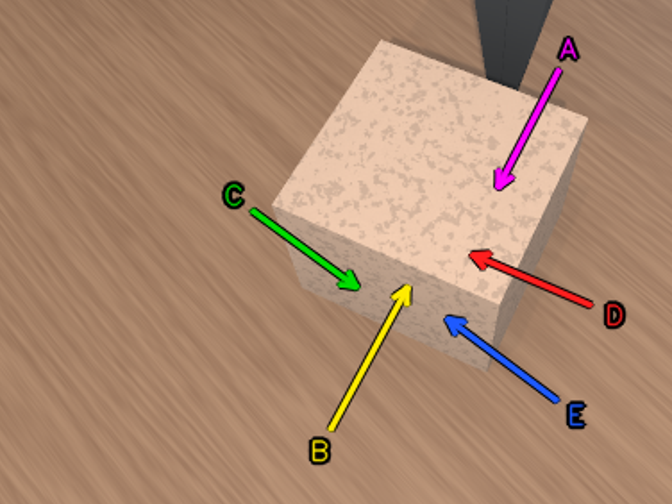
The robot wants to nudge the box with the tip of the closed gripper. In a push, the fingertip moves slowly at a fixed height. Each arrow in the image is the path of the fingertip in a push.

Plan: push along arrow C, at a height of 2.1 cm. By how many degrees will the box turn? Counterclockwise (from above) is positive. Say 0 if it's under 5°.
28
